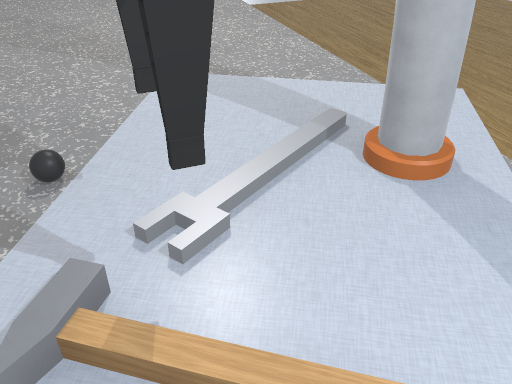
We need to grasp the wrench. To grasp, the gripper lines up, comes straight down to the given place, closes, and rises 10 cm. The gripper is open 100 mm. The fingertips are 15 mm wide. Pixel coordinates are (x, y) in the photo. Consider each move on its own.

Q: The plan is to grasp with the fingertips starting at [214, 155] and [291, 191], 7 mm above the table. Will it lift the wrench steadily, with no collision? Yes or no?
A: Yes

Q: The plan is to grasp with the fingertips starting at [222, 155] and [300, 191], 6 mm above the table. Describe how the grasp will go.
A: It's held firmly, and lifts cleanly.

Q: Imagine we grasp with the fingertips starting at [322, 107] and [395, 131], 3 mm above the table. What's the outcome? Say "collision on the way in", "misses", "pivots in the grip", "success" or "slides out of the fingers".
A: misses

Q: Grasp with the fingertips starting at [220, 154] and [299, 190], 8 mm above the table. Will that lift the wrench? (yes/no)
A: yes

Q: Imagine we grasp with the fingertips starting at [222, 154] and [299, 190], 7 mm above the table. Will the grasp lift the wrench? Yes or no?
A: Yes

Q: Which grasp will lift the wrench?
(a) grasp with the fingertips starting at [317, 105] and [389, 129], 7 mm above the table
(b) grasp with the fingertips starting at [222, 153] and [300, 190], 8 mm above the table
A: (b)
